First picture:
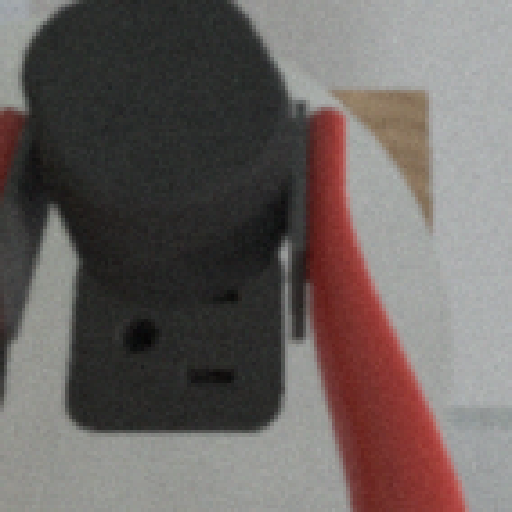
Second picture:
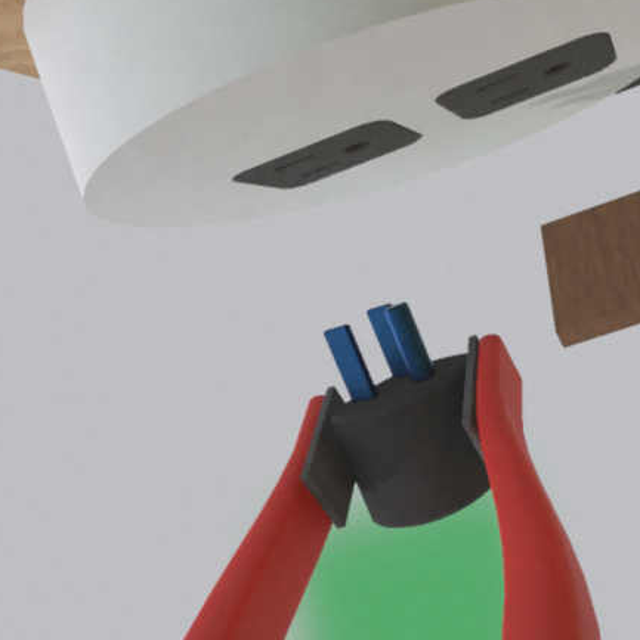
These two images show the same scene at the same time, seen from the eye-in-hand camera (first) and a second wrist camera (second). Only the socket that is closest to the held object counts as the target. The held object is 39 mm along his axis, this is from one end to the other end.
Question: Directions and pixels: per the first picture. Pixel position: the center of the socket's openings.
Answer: [177, 334]

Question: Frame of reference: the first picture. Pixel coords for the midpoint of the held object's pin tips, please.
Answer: [179, 255]

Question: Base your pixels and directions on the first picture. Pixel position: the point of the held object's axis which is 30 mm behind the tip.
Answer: [161, 129]

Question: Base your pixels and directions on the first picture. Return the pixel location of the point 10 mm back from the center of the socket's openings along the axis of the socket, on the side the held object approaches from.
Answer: [172, 313]

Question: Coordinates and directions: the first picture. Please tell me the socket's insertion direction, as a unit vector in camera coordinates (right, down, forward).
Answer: [-0.02, 0.48, 0.88]

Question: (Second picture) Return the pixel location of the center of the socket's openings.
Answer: [332, 157]

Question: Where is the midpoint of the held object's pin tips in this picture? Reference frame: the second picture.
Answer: [374, 311]

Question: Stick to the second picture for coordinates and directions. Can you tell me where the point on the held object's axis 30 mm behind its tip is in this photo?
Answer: [431, 448]

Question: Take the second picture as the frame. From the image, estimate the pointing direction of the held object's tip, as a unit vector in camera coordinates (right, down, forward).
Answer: [-0.35, -0.92, -0.16]

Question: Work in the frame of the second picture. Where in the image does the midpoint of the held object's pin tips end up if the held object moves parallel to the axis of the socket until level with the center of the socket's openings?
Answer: [323, 162]

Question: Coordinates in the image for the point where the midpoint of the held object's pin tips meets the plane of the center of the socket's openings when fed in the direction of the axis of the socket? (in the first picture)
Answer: [193, 327]

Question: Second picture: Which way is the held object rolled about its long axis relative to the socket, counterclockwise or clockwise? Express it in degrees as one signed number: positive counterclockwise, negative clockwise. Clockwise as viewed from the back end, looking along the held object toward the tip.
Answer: +26

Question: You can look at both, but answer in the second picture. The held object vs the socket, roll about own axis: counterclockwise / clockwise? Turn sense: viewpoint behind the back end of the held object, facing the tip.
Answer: Counterclockwise

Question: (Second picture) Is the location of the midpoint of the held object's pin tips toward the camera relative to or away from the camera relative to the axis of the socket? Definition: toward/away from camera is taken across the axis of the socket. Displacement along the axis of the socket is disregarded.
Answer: Away

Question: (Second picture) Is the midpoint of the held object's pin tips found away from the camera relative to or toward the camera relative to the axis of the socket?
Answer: Away

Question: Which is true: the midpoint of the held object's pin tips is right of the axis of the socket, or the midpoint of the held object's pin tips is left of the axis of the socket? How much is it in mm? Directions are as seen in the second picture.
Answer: Left, 1.9 mm

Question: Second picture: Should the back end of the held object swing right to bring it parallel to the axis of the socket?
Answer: No

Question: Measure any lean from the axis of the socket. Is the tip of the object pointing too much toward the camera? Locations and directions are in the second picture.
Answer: Yes

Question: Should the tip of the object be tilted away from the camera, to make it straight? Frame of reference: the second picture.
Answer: Yes

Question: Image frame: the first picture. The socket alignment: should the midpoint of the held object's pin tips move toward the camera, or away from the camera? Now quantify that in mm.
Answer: Toward, 0.4 mm

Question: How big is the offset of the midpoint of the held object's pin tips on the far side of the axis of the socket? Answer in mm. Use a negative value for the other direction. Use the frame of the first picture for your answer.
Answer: +0.4
